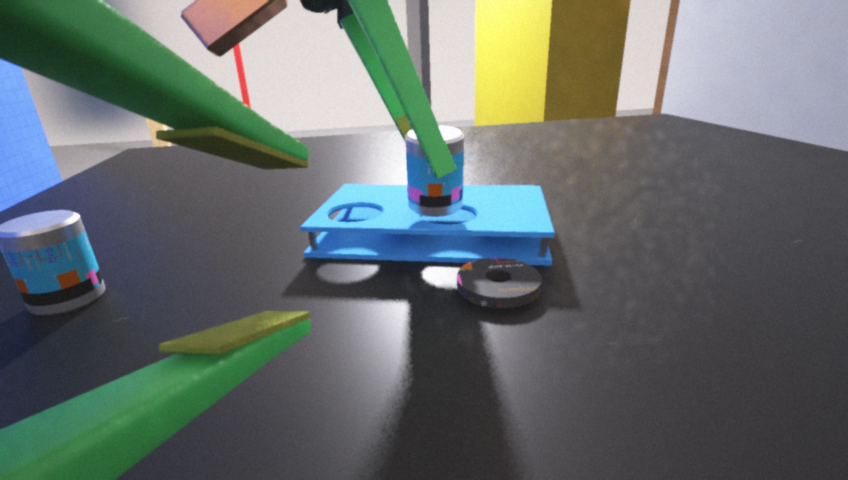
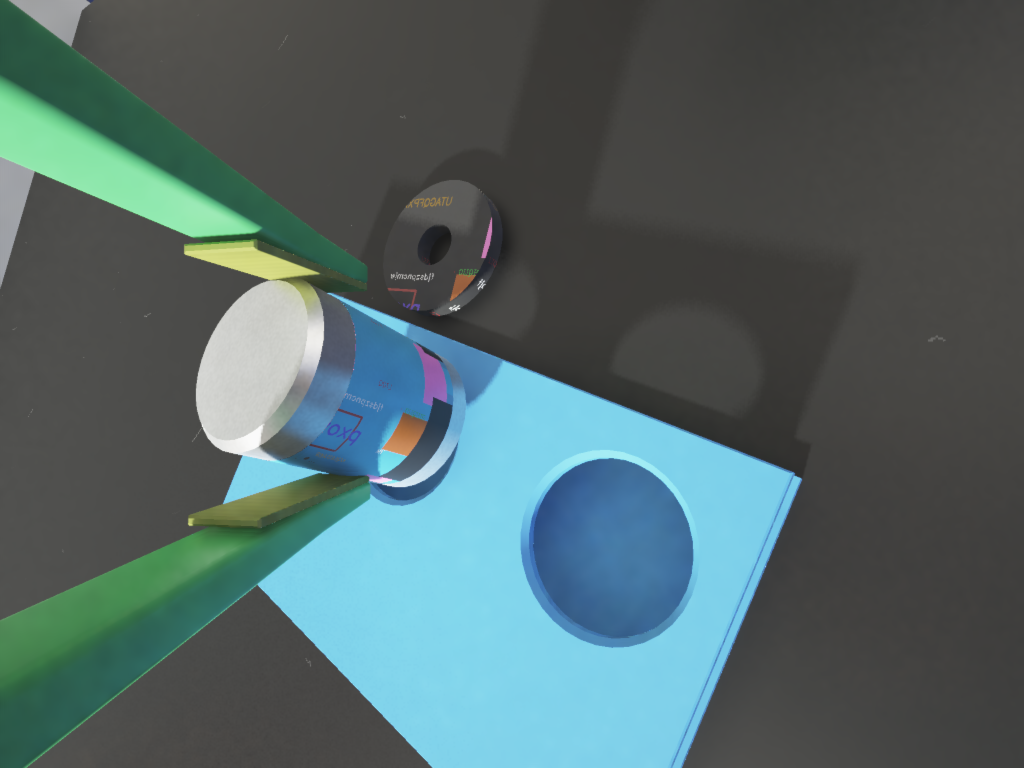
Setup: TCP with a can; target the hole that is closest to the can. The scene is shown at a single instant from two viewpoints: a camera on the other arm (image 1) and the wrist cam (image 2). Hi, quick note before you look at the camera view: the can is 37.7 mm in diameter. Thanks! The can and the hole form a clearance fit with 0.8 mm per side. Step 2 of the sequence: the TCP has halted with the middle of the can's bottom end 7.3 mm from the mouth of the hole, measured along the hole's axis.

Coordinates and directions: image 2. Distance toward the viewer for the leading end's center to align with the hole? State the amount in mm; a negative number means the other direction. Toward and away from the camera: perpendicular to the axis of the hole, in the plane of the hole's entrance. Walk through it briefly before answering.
Image 2: leading end at [413, 419], hole at [403, 432]
Image 1: leading end at [435, 206], hole at [448, 213]
Let g be the gap along the axis, d the offset away from image 2's camera, and s the offset downward in image 2
s ≈ -4.3 mm
In image 2 it looks -2.0 mm out along the axis: 0.68 g + 0.73 d + 0.01 s = -2.0
In image 1 it looks -8.9 mm across the axis (right is positive): 0.99 d - 0.12 s = -8.9
Solving: g = 7.3 mm, d = -9.5 mm
Answer: -9.5
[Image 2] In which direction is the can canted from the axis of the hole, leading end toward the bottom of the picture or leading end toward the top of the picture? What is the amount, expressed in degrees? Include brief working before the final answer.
Leading end at [413, 419]
50 mm back along its center line: [252, 358]
If it were straight, that would be at [246, 380]
The difference has a component of 23.0 px toward the top of the picture
At about 5.03 px/mm, that's 23.0 / 5.03 = 4.6 mm
Its back end leans asin(4.6 / 50) = 5° that way, so its leading end points toward the bottom of the picture
Answer: Down, 5 degrees
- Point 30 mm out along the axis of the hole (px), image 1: [447, 171]
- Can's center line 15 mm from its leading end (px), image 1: [435, 185]
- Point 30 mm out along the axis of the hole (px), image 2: [321, 416]
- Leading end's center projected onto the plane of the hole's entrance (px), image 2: [430, 422]
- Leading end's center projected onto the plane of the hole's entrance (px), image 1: [435, 216]
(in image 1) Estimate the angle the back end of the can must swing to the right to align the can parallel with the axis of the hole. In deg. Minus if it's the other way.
-1
